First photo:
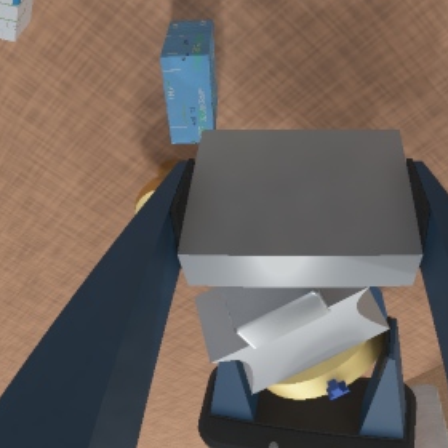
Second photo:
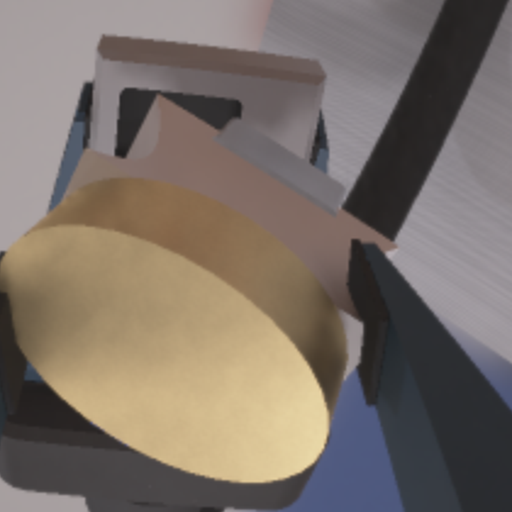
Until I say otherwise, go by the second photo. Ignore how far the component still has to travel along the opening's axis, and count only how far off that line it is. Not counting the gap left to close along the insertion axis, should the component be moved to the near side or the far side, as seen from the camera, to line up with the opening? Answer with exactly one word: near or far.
near

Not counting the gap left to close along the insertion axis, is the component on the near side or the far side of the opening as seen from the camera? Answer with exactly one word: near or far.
far

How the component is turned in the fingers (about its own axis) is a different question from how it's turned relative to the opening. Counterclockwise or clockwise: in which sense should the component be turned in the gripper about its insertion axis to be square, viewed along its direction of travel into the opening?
Counterclockwise

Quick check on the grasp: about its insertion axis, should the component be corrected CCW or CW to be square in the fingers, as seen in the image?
CCW

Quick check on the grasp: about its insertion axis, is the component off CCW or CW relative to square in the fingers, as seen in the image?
CW

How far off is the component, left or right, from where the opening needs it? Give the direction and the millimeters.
18.9 mm right

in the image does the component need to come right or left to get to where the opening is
left

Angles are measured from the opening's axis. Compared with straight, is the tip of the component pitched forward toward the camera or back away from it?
The tip is pitched back away from the camera.

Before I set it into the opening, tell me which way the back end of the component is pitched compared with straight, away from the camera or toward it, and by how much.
Toward the camera by 4°

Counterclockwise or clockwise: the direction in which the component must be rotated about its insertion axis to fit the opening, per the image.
counterclockwise

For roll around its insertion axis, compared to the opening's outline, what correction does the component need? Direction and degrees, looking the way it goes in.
Counterclockwise 20°

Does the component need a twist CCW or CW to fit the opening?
It needs a 20° twist CCW.

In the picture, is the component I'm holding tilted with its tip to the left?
No

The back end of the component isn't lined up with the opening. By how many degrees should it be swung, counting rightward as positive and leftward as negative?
+19°
